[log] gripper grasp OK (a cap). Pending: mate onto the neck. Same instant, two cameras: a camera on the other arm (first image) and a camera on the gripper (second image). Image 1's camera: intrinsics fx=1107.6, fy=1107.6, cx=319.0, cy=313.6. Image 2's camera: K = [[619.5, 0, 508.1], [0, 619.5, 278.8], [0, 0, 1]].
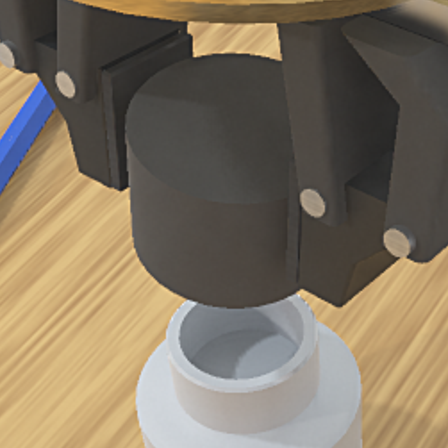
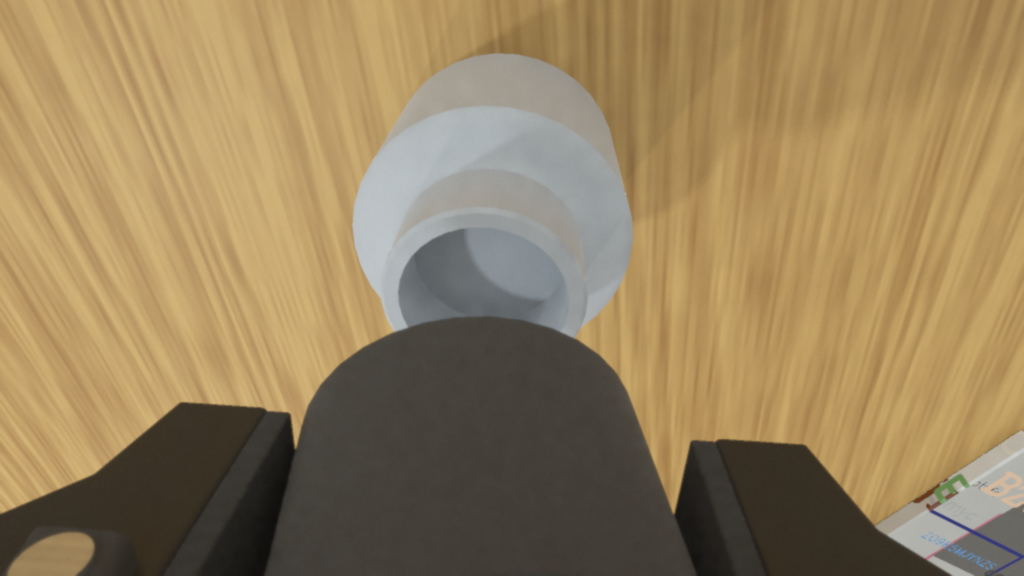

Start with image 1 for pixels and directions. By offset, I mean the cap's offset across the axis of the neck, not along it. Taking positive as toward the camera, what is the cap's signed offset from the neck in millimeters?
+0.8 mm
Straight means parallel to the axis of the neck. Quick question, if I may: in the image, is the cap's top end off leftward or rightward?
It is off 6° rightward.
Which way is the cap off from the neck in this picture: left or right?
right
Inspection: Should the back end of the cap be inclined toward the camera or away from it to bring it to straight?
The back end should be inclined 6° away from the camera.
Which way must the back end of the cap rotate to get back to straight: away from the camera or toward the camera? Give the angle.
Away from the camera, 6°
